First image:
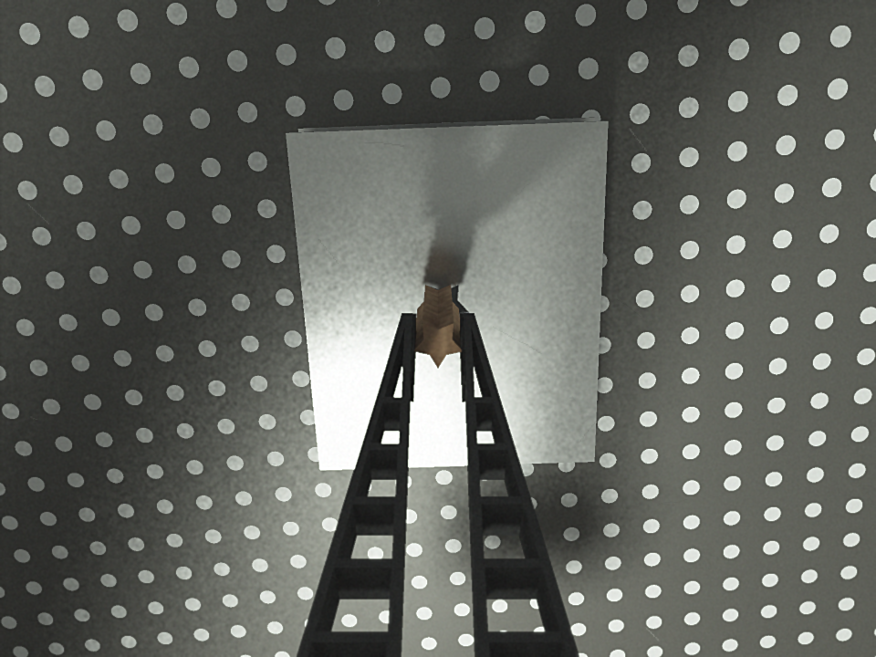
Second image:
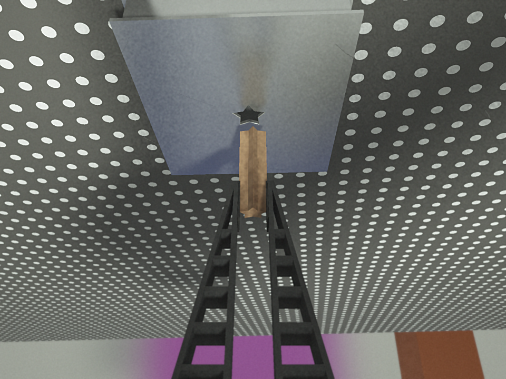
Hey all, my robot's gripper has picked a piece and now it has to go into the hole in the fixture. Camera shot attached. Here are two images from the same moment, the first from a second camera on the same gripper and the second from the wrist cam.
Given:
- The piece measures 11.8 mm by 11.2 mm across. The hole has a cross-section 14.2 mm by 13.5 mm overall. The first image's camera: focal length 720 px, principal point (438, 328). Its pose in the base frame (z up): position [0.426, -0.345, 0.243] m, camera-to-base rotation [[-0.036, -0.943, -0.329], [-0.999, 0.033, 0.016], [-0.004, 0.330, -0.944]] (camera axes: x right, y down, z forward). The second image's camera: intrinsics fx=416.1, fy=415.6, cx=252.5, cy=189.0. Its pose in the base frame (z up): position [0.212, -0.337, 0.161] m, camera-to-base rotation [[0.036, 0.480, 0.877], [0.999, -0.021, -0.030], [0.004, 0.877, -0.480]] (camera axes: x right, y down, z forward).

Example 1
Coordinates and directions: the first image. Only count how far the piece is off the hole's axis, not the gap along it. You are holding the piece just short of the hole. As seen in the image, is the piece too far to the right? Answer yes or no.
No

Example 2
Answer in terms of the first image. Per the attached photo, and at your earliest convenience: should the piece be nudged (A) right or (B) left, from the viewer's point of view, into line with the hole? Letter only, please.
A

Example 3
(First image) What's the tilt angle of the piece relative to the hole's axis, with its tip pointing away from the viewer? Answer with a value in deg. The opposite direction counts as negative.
3

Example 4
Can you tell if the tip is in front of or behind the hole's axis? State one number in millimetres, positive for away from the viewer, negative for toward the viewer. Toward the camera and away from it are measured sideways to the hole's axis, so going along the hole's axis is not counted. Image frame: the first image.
-3

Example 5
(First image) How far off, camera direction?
3 mm too close to the camera.
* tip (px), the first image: (438, 301)
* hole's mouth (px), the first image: (444, 305)
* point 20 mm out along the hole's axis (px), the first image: (444, 327)
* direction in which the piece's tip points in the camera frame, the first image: [0.00, -0.28, 0.96]
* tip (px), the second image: (253, 133)
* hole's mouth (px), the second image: (249, 116)
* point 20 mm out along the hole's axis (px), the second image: (249, 152)
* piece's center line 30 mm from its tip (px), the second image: (253, 193)
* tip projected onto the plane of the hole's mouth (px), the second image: (252, 120)
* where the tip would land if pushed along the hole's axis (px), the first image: (438, 294)
